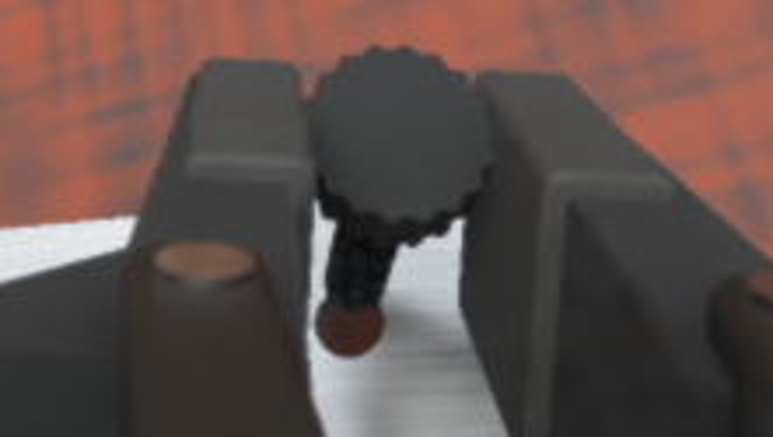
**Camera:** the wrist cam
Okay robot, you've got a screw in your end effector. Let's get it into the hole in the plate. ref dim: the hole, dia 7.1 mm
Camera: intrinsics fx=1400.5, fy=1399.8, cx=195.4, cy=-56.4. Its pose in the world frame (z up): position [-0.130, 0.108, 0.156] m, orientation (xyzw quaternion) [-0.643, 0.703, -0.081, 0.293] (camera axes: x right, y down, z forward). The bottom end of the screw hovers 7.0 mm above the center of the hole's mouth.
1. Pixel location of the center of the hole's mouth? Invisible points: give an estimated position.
x=348, y=322
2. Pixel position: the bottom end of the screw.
x=353, y=283
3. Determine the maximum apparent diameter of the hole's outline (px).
73
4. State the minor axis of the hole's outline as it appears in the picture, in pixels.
70
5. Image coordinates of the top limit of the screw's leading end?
x=352, y=253
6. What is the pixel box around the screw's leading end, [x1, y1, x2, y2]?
[323, 253, 384, 313]
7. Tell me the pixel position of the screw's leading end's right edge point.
x=384, y=283
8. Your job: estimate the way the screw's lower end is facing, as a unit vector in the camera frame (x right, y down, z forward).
[0.00, 0.53, 0.85]
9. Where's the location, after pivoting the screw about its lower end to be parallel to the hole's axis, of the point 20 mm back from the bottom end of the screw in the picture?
x=301, y=212
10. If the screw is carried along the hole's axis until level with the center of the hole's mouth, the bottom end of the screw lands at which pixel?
x=369, y=303
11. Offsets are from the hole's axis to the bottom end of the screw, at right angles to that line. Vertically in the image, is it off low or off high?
High
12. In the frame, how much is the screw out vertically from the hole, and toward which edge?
2 mm, toward the top edge
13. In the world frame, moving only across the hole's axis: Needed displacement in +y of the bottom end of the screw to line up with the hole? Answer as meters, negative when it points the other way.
+0.002
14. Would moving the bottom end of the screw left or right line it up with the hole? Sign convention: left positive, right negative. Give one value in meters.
+0.002
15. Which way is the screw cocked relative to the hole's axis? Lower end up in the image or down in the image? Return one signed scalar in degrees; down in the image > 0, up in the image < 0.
+1
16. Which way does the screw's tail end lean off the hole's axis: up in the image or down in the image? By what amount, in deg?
1° up
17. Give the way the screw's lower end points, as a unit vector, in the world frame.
[-0.02, 0.31, -0.95]
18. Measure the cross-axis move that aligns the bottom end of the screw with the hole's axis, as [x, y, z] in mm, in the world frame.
[-1.6, 2.1, 0.0]
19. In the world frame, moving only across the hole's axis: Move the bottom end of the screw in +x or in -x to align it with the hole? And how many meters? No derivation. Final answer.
0.002 m -x
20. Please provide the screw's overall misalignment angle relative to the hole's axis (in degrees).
18
